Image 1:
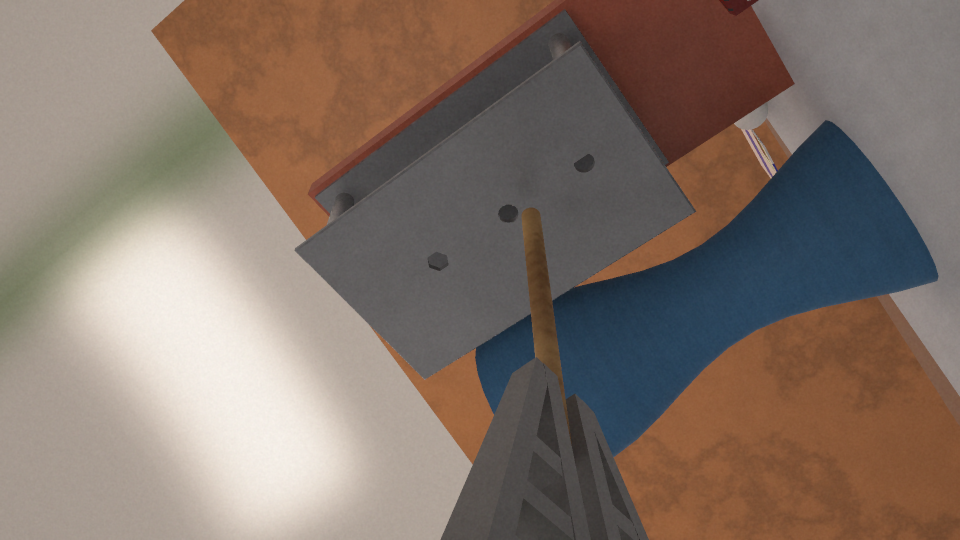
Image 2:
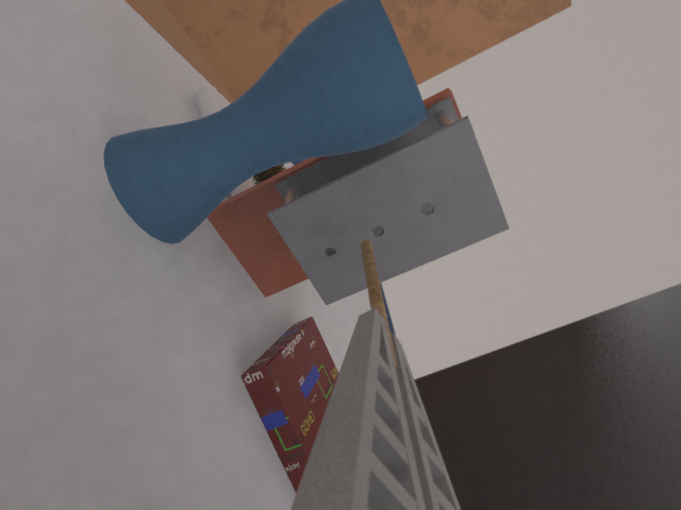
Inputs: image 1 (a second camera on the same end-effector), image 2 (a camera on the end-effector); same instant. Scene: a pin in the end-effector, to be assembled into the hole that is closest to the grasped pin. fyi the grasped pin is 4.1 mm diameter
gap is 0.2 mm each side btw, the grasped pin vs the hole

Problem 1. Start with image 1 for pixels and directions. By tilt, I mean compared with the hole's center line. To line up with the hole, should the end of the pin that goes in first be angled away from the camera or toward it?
away
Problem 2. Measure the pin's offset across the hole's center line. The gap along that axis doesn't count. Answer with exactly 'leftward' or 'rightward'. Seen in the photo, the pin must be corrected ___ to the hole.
leftward
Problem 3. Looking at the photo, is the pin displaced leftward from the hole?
No
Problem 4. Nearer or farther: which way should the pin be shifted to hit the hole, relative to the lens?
Farther
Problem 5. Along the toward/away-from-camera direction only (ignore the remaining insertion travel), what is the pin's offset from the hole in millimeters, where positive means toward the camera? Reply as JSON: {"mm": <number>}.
{"mm": 2.3}
